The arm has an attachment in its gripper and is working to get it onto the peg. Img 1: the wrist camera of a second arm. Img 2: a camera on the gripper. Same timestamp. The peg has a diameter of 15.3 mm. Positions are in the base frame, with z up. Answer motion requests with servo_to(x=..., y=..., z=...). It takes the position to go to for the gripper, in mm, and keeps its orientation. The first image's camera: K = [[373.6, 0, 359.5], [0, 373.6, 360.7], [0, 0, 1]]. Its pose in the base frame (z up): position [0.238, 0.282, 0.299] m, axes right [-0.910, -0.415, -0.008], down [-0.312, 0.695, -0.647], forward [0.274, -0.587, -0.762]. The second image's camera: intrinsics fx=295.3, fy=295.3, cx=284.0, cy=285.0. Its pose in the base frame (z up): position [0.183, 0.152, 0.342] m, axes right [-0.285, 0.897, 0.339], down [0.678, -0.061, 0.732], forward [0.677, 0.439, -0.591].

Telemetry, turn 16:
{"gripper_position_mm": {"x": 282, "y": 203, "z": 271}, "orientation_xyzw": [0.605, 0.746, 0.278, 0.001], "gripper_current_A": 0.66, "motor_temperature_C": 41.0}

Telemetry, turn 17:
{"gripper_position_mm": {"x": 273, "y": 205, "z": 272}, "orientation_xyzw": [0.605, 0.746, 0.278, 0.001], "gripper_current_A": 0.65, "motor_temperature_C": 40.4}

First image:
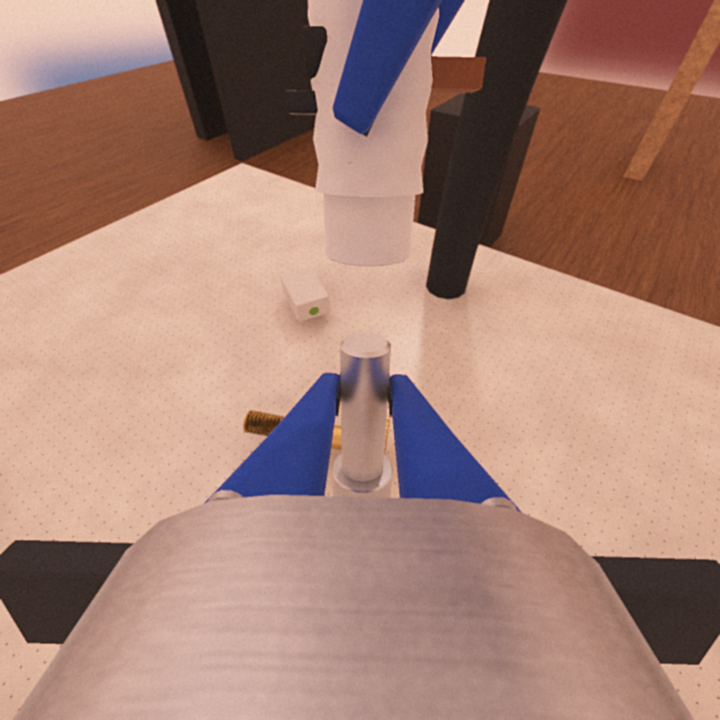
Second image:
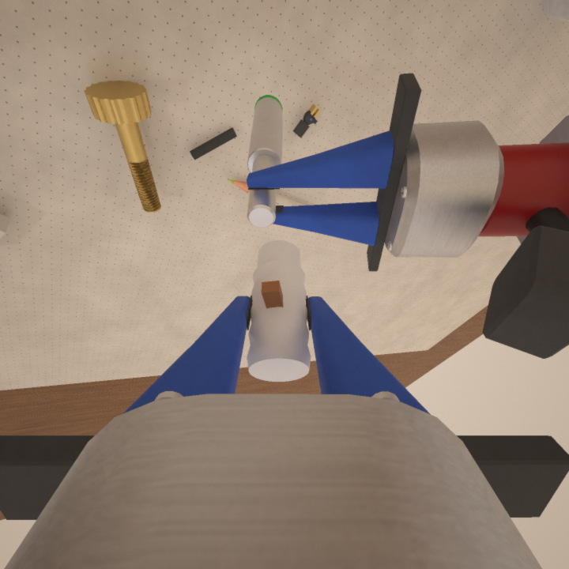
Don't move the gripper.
servo_to(x=273, y=205, z=272)
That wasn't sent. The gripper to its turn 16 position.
servo_to(x=282, y=203, z=271)
